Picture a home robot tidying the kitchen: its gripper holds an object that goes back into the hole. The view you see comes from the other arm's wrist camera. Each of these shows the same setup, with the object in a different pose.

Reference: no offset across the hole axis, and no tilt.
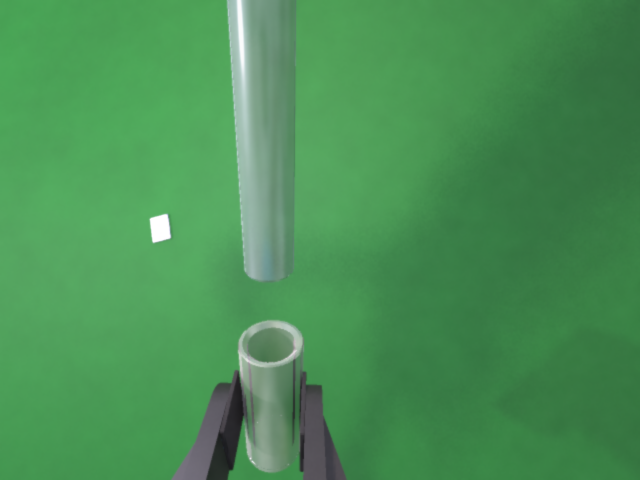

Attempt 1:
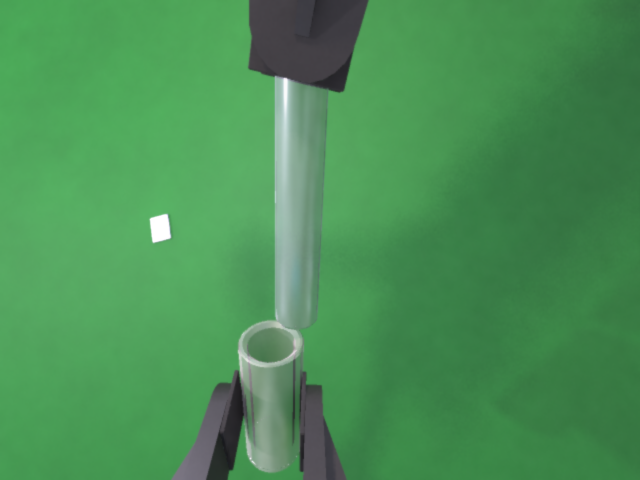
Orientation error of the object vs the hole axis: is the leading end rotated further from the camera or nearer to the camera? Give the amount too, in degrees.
Nearer, 4°
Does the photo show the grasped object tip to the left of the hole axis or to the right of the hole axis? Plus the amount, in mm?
Right, 7.9 mm
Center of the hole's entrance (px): (271, 340)
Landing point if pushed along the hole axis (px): (296, 327)

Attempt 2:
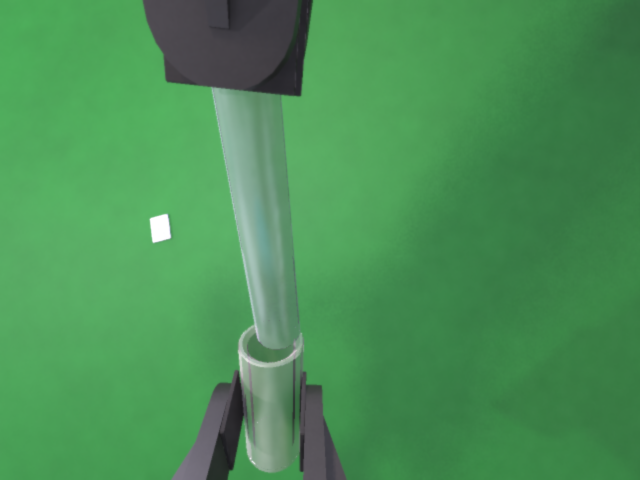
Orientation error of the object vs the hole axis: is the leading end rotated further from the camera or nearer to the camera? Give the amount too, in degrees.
Further, 6°
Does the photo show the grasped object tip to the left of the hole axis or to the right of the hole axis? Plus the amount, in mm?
Right, 2.3 mm
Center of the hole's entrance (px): (271, 340)
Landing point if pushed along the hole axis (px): (279, 337)

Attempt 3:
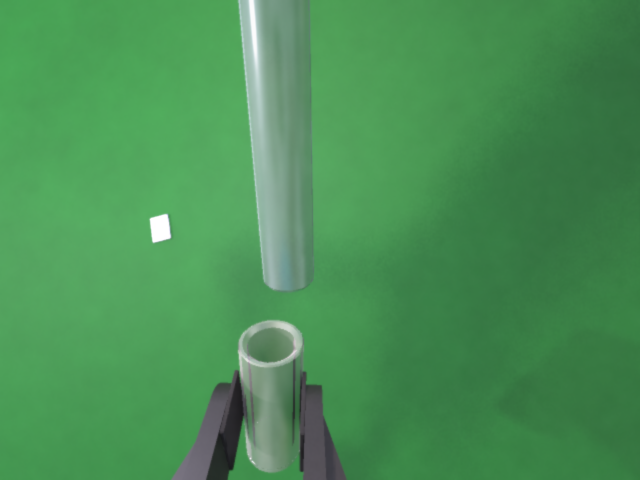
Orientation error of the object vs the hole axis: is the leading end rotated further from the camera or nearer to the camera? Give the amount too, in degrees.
Nearer, 1°
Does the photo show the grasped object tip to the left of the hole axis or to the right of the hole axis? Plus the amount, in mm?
Right, 5.2 mm
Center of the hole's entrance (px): (271, 340)
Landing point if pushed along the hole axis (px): (289, 348)

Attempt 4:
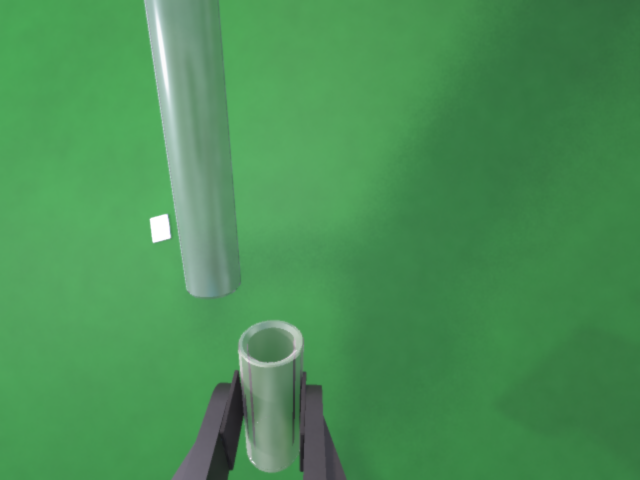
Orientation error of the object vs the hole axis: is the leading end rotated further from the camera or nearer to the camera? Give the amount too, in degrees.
Nearer, 5°
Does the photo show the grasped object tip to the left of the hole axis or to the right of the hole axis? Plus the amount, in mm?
Left, 14.5 mm
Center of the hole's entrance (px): (271, 340)
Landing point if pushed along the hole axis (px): (222, 356)

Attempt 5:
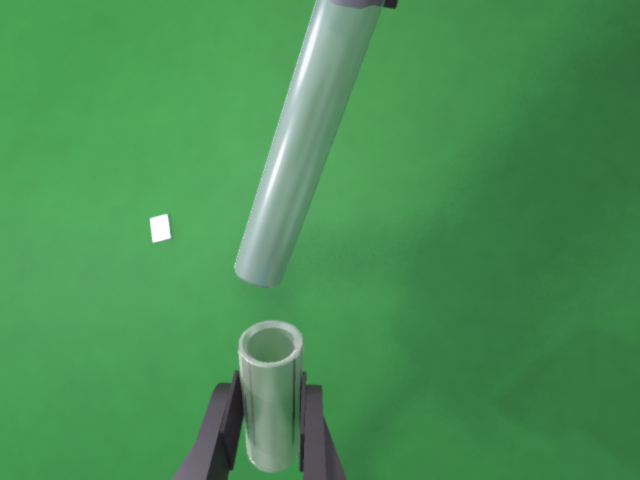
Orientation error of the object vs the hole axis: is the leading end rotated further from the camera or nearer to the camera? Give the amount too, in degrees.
Nearer, 3°
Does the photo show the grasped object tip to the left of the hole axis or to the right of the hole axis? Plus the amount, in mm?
Left, 3.2 mm
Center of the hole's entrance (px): (271, 340)
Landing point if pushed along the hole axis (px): (261, 345)

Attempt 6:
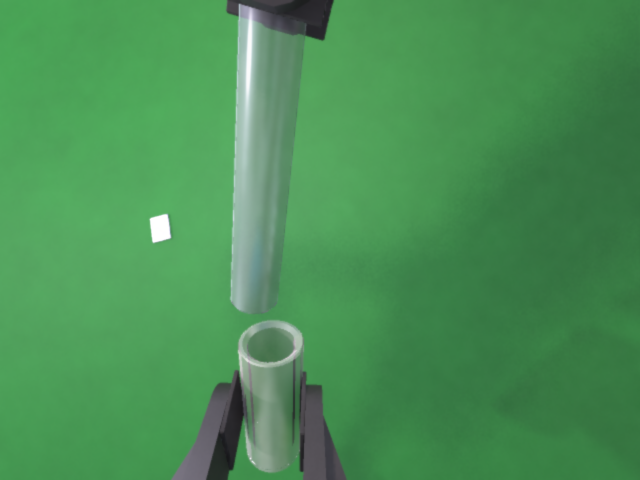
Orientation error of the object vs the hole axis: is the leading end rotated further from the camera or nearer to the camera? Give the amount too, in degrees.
Further, 1°
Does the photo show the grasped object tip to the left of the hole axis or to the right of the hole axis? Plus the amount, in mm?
Left, 4.6 mm
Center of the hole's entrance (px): (271, 340)
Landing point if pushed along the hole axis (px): (256, 339)
